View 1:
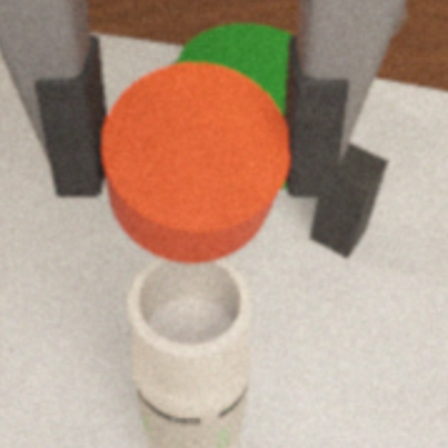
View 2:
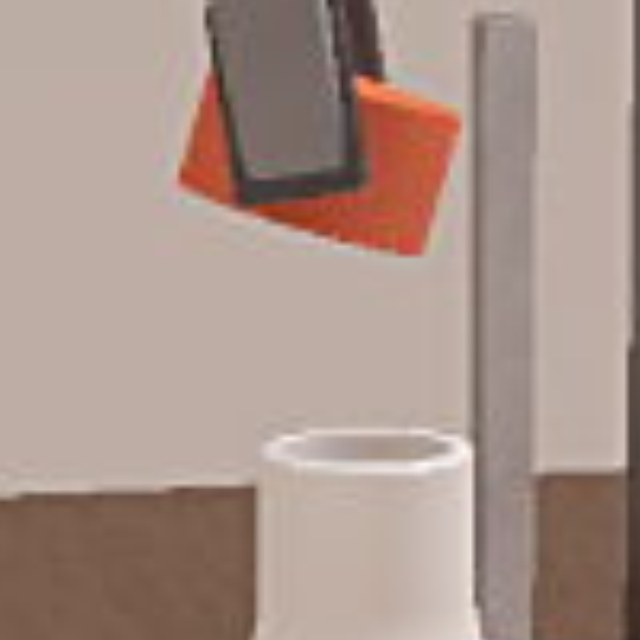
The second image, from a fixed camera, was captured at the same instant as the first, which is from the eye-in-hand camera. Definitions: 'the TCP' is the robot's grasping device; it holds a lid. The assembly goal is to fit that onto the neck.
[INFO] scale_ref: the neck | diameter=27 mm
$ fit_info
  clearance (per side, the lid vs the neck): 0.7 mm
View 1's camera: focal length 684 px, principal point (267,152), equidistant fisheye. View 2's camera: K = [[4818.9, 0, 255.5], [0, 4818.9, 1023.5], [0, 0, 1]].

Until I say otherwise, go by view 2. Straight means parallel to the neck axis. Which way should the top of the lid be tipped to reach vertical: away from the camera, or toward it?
toward

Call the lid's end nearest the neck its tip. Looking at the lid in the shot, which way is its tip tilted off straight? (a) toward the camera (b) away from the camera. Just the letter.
a

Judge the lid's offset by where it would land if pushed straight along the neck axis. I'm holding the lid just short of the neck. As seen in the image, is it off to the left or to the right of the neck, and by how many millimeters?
To the left, 8.1 mm

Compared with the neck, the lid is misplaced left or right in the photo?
Left

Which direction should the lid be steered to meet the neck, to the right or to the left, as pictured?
It should be steered to the right.

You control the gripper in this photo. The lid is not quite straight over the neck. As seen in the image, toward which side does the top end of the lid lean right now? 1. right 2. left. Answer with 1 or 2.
1

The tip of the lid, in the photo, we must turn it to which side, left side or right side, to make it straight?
right
